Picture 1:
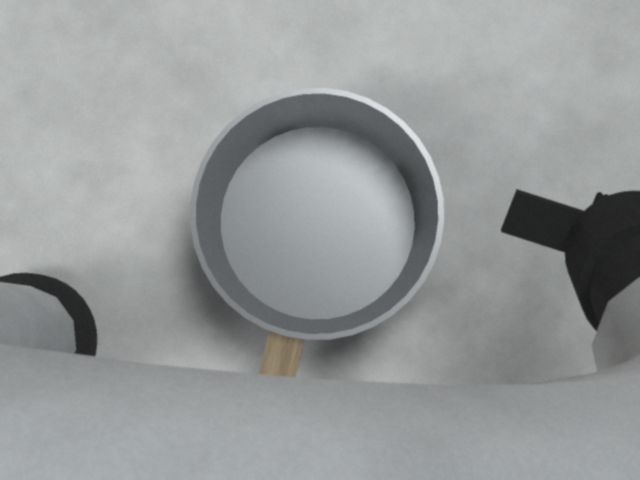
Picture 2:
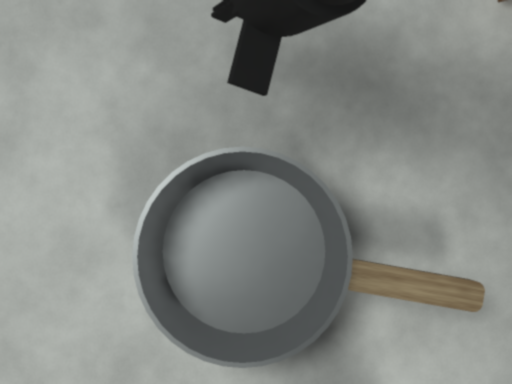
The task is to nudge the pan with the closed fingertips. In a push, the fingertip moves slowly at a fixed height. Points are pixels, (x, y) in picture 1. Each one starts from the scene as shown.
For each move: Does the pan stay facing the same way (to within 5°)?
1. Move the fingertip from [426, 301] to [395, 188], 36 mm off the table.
No.
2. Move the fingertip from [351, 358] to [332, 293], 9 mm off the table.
Yes.
